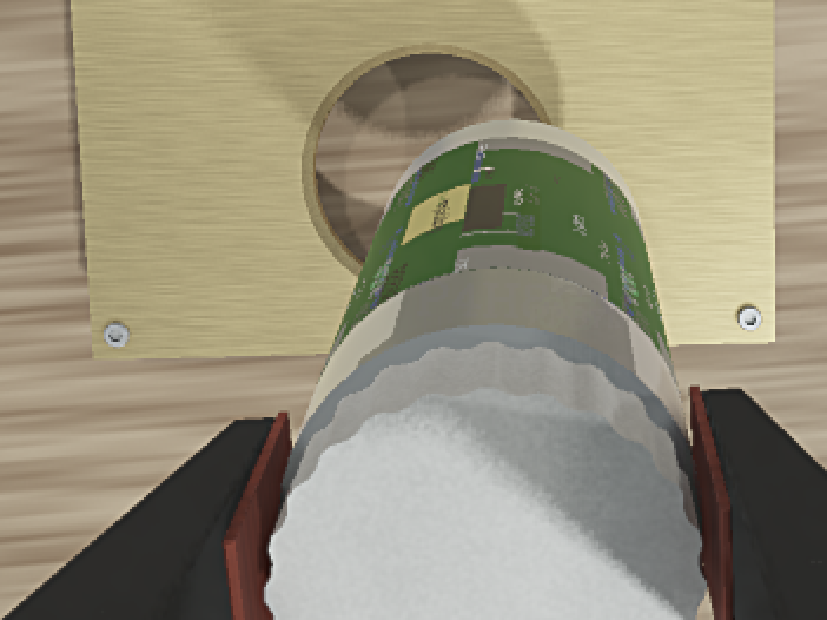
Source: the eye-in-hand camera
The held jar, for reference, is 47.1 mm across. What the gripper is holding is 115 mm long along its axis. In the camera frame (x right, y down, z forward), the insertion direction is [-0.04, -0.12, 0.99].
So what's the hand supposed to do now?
Swing the held jar's tail end 7 deg toward the top of the picture, pivoting on its leading end. Move the held jar 18.3 mm to the left and 7.2 mm toward the top of the picture. Then slide it straight in.
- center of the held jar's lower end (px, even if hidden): [512, 243]
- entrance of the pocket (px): [432, 173]
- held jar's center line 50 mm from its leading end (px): [505, 348]
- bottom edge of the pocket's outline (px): [434, 291]
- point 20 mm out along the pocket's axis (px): [422, 187]
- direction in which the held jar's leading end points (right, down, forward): [-0.06, -0.24, 0.97]
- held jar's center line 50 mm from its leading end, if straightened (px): [498, 307]
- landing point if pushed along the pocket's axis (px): [520, 207]
